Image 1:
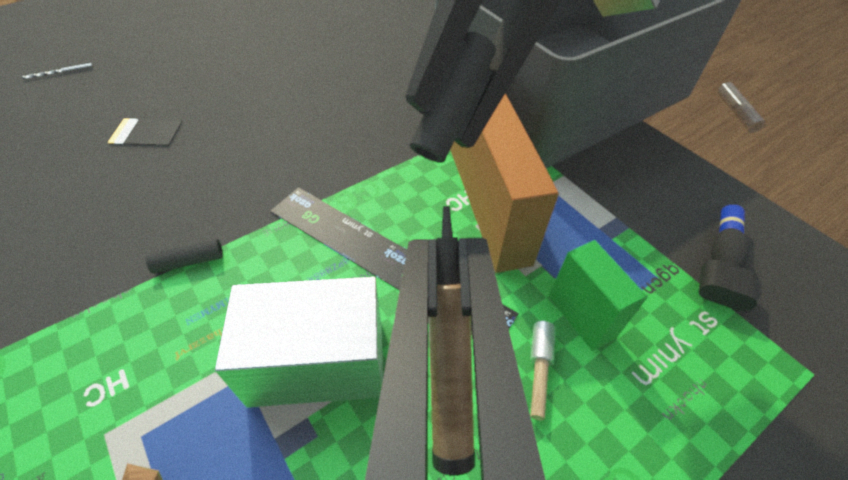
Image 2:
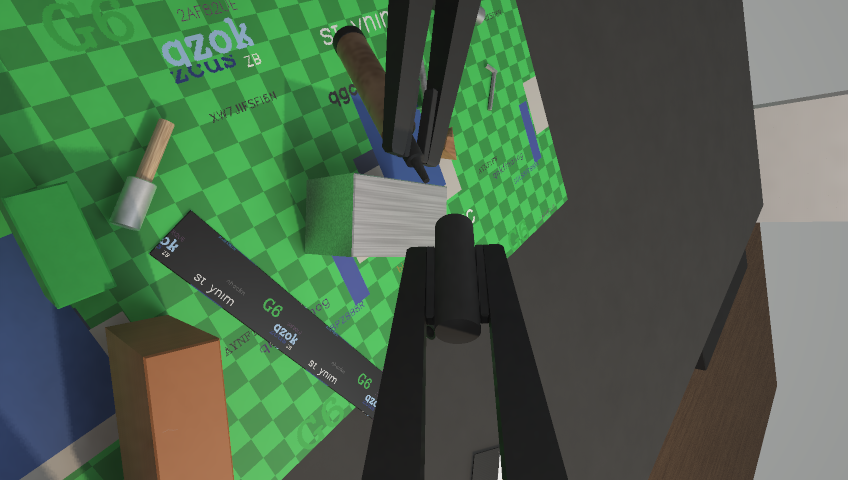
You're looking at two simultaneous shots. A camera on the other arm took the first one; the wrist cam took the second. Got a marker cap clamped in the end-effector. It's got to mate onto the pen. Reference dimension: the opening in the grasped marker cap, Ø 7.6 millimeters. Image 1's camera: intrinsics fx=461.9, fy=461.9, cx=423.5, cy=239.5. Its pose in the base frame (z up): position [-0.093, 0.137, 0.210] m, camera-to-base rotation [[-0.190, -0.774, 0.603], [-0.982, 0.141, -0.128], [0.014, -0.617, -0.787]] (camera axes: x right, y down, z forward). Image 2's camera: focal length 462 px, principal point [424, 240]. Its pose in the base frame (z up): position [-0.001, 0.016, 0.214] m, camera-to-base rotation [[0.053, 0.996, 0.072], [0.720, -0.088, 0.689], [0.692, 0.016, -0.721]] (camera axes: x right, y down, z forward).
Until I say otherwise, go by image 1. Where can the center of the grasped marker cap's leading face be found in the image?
[426, 154]
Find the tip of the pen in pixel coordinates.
[446, 206]
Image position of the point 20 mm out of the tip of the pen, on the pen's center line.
[444, 134]
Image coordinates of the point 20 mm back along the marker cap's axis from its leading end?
[455, 92]
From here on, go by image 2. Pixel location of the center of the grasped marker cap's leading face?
[454, 226]
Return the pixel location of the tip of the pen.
[426, 180]
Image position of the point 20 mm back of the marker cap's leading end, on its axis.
[455, 280]
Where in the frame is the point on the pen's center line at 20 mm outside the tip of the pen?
[455, 232]
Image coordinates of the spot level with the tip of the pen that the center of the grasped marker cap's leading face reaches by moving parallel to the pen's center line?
[433, 189]
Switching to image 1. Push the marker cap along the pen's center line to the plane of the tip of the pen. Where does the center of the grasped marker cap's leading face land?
[428, 207]
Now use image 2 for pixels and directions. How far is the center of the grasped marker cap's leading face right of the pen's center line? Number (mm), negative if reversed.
0.5
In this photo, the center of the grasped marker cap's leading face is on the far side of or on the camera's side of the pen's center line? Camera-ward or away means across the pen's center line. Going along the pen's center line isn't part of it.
far side
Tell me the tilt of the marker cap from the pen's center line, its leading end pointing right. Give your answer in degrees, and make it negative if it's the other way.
18.9
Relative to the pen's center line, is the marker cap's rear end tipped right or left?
left
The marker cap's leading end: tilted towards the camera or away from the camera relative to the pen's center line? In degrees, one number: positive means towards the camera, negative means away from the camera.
-20.1
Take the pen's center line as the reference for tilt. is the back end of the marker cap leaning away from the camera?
no
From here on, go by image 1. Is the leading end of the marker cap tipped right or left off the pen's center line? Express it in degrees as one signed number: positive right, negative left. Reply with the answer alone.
-26.3
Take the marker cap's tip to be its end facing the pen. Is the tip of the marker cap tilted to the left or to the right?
The tip is tilted to the left.
